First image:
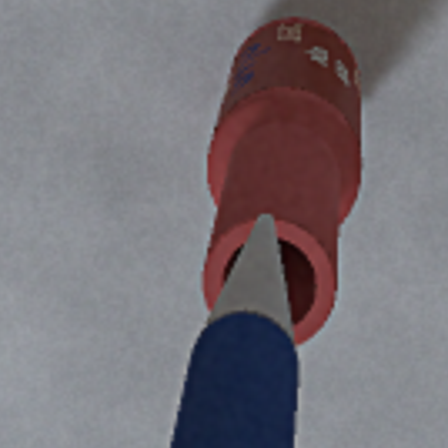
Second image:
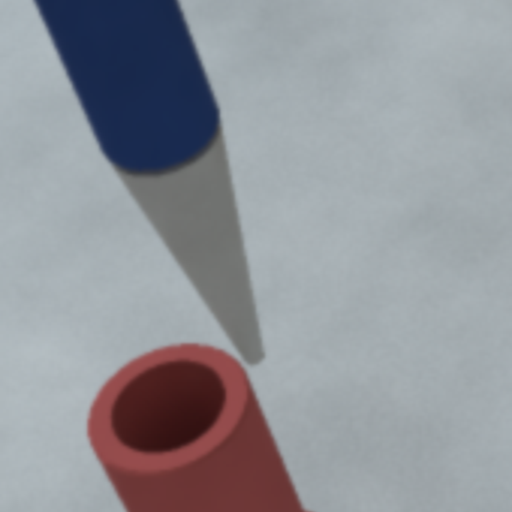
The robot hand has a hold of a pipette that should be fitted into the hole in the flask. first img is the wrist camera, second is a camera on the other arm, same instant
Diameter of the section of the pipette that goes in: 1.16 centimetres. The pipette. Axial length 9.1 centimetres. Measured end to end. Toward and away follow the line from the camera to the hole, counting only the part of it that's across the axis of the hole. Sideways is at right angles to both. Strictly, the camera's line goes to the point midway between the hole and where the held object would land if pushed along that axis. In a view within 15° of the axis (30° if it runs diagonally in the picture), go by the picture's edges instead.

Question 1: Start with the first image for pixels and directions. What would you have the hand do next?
Move the pipette 1.7 mm right and 11.8 mm away from the camera. Then slide it straight in.
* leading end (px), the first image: [265, 221]
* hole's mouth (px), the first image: [269, 284]
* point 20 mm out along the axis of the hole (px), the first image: [259, 361]
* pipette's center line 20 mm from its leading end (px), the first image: [255, 294]
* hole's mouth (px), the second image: [168, 405]
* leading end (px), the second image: [254, 357]
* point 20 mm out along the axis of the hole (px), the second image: [114, 293]
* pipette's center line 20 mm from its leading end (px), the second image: [205, 238]
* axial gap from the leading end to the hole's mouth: 7.2 mm
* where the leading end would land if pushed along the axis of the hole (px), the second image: [270, 396]
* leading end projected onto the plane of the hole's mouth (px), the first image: [268, 199]
